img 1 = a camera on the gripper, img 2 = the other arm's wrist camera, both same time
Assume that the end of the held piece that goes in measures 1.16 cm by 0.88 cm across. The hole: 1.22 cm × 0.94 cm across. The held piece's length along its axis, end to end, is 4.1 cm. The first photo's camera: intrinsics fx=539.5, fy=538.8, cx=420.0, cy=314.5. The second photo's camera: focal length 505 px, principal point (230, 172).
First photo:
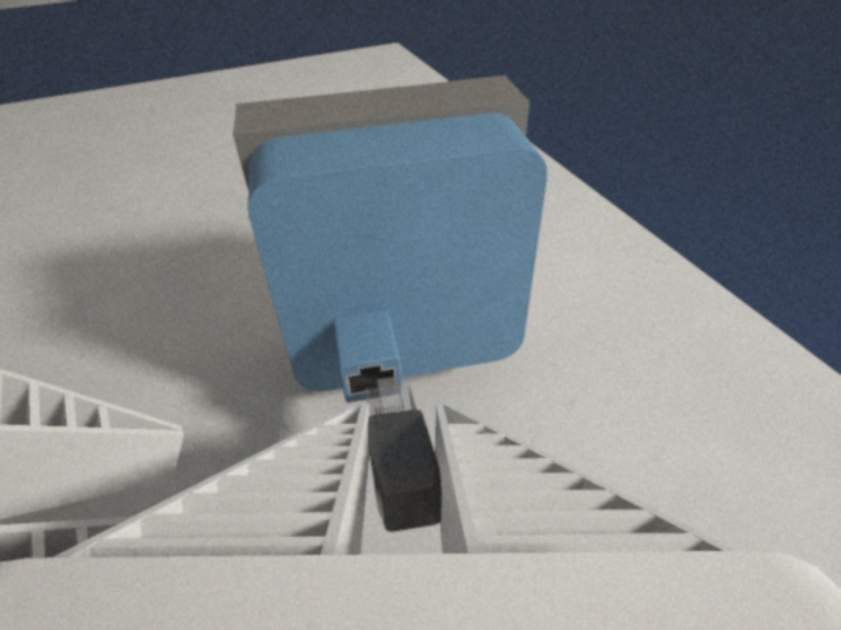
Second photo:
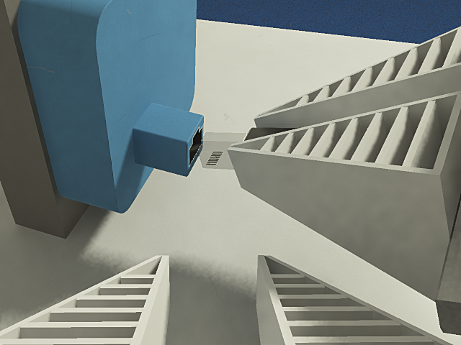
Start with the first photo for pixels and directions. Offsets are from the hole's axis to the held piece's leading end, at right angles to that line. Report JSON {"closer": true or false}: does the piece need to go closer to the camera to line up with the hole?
{"closer": true}

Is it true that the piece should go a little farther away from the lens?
No

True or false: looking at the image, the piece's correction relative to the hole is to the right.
False

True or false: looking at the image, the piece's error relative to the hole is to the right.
True

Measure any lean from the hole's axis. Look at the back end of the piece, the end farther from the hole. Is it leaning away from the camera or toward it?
Toward it
